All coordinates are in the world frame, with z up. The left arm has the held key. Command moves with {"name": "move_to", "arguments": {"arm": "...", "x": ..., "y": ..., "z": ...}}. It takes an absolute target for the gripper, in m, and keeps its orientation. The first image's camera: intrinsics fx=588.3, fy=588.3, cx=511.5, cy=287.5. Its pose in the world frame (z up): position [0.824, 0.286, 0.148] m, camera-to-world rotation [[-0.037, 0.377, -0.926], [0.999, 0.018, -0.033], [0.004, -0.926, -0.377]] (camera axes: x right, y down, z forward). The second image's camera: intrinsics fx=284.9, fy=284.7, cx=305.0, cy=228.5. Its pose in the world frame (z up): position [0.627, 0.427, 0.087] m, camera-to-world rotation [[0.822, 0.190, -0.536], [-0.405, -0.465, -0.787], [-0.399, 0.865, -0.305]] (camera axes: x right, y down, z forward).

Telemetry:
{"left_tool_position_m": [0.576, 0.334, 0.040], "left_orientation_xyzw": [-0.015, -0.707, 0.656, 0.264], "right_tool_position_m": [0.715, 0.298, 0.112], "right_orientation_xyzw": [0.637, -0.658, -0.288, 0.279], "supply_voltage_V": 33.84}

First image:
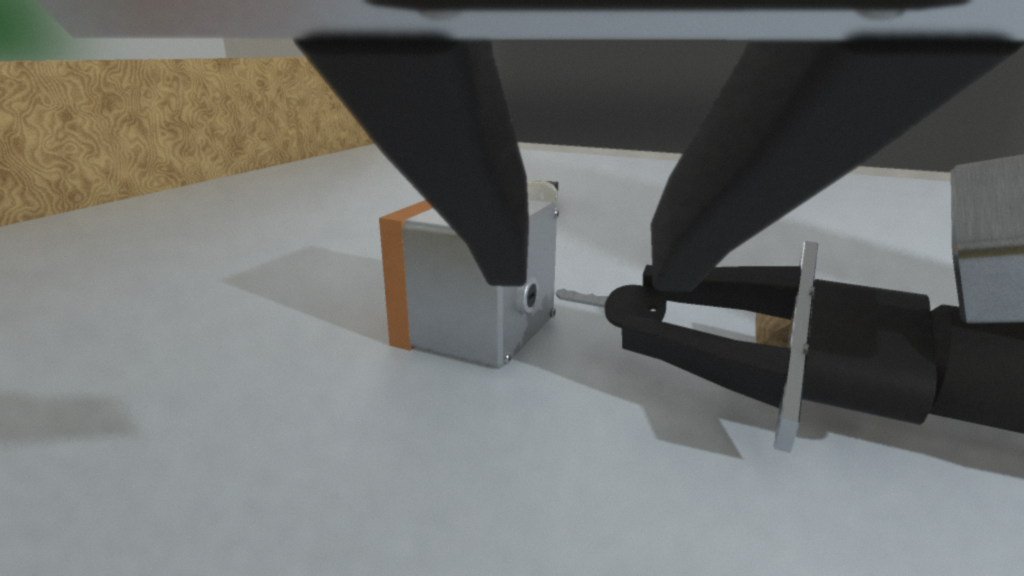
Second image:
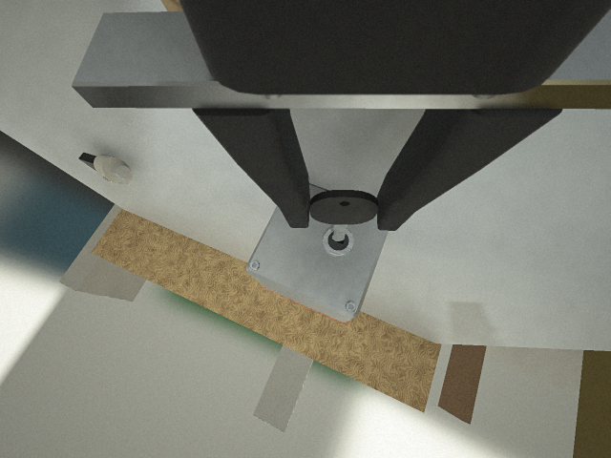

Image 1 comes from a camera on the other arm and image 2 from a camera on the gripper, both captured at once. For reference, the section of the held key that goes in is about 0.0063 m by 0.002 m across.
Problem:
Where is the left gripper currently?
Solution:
[0.576, 0.334, 0.040]
